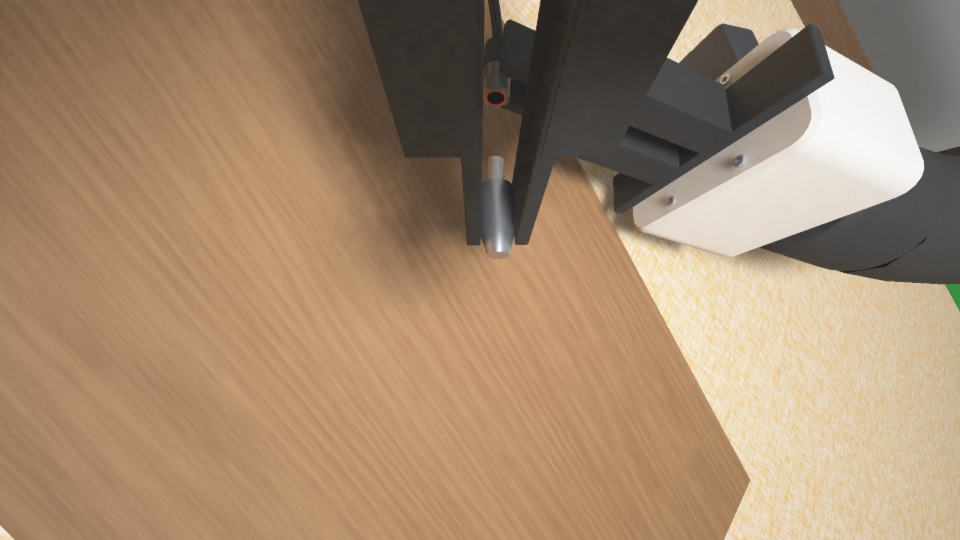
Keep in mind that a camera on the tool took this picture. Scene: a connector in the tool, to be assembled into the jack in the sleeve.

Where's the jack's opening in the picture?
(495, 98)

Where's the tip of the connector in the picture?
(495, 158)

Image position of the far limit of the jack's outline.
(495, 104)

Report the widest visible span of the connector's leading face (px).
11 px

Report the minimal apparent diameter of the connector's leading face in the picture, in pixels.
7 px

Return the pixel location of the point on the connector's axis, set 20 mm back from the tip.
(496, 211)

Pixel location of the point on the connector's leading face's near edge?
(495, 155)

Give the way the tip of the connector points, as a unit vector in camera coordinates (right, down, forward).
[-0.02, -0.95, 0.32]

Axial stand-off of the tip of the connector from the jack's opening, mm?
24.1 mm

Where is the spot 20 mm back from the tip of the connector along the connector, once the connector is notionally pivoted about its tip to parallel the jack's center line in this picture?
(492, 210)

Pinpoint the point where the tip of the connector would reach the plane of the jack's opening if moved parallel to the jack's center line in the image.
(497, 102)

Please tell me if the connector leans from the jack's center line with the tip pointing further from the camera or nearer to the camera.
nearer

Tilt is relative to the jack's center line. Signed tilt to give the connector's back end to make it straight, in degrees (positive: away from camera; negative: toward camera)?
-2°

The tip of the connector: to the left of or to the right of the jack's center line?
right

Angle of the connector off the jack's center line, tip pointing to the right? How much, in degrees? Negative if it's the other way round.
-4

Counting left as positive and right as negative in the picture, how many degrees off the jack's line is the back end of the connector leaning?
-4°

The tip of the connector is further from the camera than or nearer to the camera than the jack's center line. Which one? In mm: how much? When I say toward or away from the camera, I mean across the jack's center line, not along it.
further, 2.0 mm
